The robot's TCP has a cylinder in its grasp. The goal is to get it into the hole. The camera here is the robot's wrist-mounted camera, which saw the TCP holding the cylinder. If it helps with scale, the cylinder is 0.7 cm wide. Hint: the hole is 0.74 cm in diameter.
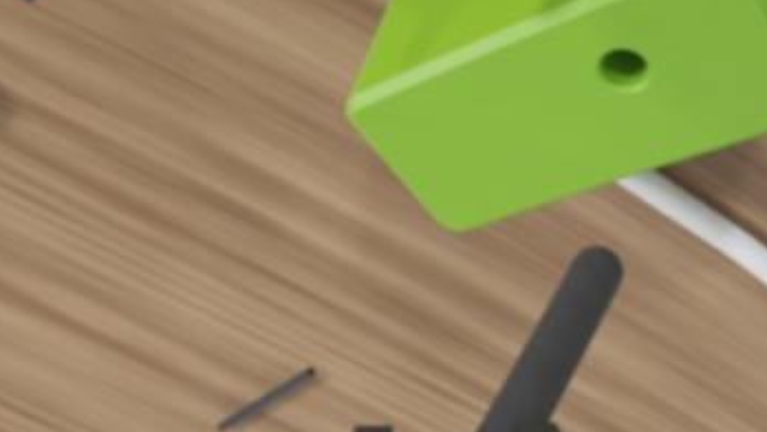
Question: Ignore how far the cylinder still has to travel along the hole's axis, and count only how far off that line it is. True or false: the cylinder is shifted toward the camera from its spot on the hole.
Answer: False
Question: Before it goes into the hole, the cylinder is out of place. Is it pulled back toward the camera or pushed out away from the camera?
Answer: Pushed out
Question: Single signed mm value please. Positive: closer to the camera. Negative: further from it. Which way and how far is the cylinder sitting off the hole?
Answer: -2.3
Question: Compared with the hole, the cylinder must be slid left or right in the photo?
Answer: Left
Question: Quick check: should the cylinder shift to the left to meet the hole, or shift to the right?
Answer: It should shift to the left.
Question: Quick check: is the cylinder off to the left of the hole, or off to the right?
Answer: It's off to the right.
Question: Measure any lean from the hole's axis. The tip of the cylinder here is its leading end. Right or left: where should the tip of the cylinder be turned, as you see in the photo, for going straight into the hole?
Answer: left
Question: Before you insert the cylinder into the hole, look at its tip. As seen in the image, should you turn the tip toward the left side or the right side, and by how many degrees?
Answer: The left side, 14 degrees
